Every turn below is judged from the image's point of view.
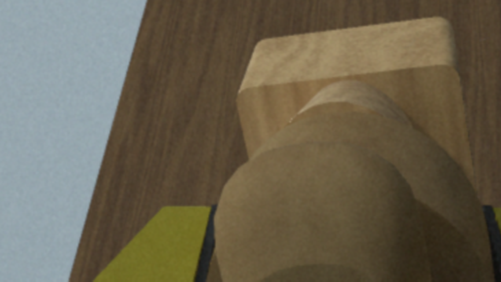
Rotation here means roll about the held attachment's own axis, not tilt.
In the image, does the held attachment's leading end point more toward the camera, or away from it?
Away
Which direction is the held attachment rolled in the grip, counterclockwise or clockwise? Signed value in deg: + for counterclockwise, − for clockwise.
9.9
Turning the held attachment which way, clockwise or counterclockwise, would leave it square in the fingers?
Clockwise
